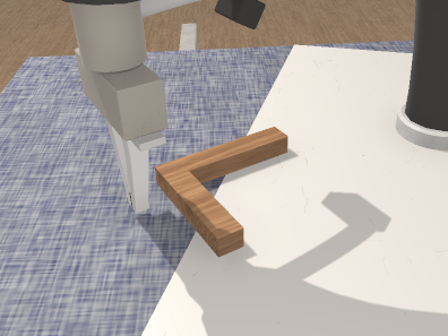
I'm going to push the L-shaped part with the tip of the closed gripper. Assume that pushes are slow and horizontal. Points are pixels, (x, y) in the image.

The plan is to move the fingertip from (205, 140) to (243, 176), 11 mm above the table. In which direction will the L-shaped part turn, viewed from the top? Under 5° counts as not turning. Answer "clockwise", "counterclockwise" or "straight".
clockwise
